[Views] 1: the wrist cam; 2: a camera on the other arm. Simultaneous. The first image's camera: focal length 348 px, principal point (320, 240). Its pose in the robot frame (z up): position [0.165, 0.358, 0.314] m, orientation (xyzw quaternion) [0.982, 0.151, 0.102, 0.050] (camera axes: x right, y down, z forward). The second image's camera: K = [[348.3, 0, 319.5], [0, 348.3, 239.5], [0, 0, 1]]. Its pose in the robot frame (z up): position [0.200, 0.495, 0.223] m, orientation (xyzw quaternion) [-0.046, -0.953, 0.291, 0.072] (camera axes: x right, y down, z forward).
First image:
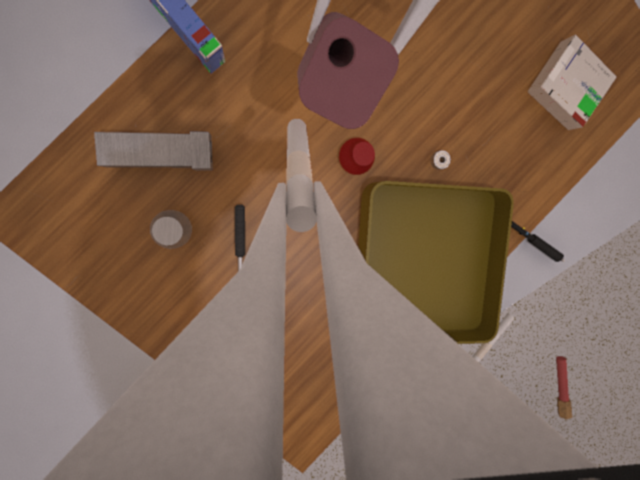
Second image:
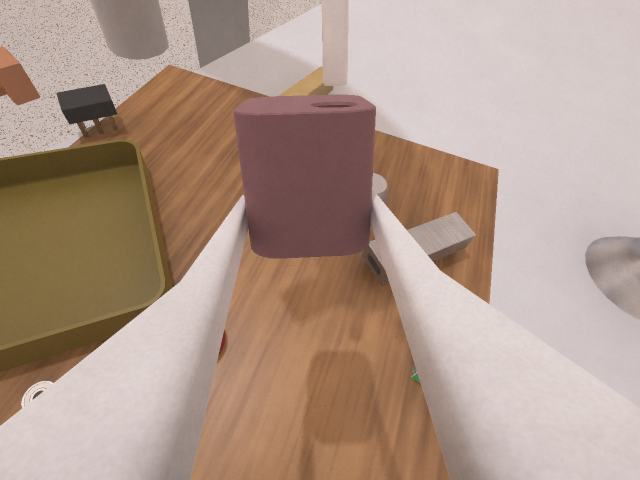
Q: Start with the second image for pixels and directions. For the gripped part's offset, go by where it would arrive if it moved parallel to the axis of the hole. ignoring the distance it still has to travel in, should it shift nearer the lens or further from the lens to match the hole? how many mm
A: nearer the lens, 33.8 mm
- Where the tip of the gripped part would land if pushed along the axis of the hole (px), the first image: (296, 125)
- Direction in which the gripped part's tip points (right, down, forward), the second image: [0.02, 0.88, 0.47]
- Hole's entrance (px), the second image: (333, 104)
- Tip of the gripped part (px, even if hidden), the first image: (296, 127)
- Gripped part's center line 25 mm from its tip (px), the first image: (297, 148)
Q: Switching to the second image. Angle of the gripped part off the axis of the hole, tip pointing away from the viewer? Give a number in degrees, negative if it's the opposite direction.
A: 0
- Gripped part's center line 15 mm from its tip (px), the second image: (335, 31)
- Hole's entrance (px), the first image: (341, 53)
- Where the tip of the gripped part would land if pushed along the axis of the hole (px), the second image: (335, 91)
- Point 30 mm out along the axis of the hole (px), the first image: (352, 67)
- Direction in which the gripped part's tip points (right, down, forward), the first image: [-0.07, -0.58, 0.81]
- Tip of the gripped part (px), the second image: (335, 85)
